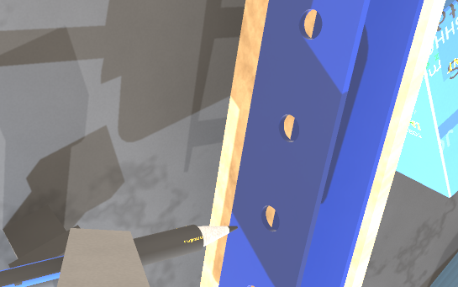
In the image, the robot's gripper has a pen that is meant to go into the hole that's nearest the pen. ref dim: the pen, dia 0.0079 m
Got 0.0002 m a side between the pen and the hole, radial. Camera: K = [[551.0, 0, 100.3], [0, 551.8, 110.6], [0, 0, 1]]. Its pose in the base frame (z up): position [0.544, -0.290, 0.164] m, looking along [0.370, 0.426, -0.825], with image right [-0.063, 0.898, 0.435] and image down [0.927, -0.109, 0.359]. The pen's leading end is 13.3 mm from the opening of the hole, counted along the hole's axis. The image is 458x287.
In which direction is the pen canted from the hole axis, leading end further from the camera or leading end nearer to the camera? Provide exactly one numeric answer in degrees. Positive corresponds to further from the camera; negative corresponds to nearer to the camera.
0
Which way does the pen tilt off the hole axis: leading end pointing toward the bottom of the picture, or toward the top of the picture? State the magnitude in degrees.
0°
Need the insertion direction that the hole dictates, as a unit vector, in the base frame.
[0.00, 1.00, 0.00]
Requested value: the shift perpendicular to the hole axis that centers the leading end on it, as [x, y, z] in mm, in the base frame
[-0.2, 0.0, 0.0]
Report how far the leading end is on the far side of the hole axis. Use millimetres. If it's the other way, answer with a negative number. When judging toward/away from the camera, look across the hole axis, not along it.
0.2
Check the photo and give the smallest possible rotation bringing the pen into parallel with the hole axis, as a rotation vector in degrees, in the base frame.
[0, 0, 0]
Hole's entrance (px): [270, 218]
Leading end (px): [237, 227]
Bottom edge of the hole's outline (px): [274, 231]
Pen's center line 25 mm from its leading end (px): [168, 244]
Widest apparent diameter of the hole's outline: 27 px
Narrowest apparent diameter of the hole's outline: 17 px
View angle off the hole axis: 50°
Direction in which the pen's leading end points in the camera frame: [0.90, -0.11, 0.42]
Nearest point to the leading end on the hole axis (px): [237, 226]
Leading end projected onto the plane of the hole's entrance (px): [269, 219]
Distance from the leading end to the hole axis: 0.2 mm
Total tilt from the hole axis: 0°
